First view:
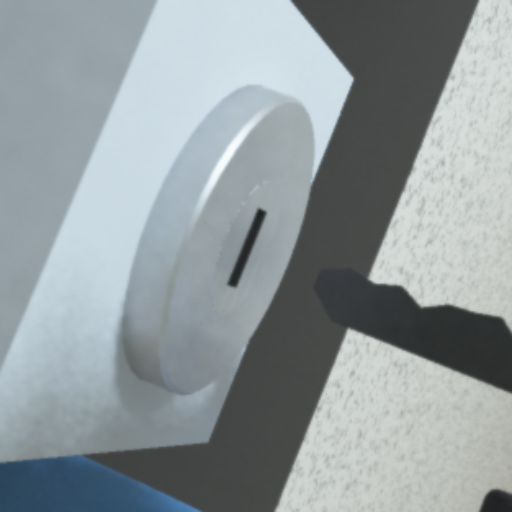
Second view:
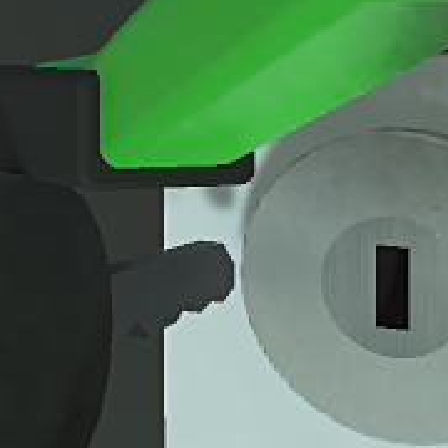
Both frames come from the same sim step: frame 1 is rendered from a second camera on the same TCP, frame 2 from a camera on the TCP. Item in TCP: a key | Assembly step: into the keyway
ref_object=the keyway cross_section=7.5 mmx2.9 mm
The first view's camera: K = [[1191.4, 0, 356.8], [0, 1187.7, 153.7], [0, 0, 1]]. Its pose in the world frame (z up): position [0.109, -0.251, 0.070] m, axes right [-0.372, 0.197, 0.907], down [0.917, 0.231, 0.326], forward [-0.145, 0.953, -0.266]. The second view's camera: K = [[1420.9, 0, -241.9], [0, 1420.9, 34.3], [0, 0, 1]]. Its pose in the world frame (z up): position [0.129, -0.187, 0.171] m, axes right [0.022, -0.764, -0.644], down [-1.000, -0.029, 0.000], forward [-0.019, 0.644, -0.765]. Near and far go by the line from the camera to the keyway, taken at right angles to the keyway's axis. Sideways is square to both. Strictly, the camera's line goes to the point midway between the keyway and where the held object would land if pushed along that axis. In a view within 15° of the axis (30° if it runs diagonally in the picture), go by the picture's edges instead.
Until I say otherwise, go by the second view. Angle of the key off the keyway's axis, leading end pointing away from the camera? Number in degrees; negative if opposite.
0
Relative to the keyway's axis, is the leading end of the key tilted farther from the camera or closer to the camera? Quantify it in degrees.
0°
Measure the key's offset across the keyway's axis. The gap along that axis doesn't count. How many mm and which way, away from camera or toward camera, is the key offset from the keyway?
12.8 mm away from the camera.
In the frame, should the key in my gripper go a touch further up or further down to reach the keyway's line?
down
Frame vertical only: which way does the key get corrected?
Toward the bottom
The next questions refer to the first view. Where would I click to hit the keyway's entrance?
x=246, y=247
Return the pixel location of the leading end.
x=319, y=279
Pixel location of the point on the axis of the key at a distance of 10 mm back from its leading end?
x=410, y=315
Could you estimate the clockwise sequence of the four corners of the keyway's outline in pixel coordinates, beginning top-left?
x=257, y=206, x=266, y=212, x=236, y=288, x=226, y=285
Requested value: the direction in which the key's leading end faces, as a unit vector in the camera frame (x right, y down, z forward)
[-0.91, -0.33, 0.27]
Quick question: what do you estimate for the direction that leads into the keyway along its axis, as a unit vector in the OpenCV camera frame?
[-0.91, -0.33, 0.27]
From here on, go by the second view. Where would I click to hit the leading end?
x=223, y=274
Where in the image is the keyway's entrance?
x=392, y=287
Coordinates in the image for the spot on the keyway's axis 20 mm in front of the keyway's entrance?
x=317, y=321
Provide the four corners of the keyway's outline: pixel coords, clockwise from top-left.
x=375, y=244, x=409, y=247, x=410, y=330, x=376, y=326
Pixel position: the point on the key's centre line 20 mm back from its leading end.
x=130, y=304
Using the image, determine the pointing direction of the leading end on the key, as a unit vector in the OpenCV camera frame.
[0.64, 0.00, 0.76]
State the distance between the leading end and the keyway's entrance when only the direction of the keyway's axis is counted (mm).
3.6
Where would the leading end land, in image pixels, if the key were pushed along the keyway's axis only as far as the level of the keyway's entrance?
x=238, y=269
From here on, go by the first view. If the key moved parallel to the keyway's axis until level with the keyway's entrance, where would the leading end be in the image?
x=288, y=267
